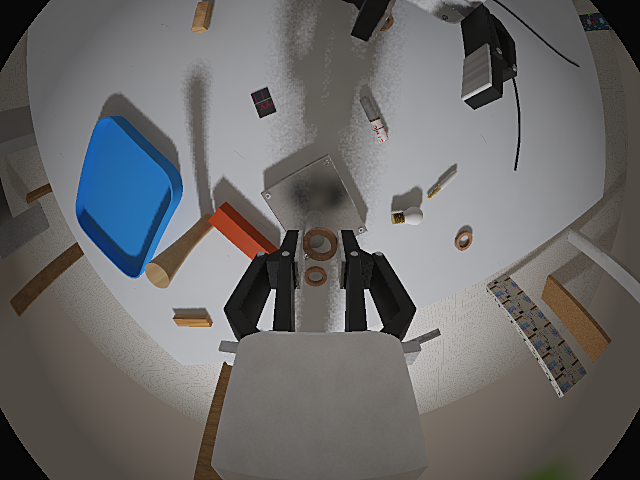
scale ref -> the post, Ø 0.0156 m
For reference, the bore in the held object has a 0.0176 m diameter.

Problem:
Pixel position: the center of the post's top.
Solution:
(314, 239)
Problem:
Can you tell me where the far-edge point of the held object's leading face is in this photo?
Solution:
(320, 257)
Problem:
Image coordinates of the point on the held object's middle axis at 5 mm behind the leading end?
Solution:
(319, 245)
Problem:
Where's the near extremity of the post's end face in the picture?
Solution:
(314, 230)
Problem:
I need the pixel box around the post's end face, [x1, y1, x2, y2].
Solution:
[304, 230, 324, 248]
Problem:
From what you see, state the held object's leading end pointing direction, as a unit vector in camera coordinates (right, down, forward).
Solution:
[0.20, -0.43, 0.88]
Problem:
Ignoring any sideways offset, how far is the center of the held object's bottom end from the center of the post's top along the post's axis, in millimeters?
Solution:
3.9 mm
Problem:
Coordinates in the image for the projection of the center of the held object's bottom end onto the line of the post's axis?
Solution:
(314, 241)
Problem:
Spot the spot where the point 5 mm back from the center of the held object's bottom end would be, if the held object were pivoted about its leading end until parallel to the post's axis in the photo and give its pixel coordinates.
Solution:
(320, 245)
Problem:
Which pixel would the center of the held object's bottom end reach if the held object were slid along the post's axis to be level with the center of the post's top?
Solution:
(320, 240)
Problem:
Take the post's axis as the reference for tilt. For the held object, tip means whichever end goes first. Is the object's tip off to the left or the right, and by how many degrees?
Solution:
The right, 13°
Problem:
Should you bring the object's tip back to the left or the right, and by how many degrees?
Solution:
The left, 13°
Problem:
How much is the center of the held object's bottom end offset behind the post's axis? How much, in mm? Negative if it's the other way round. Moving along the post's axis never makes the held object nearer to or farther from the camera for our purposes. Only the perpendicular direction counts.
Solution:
0.9
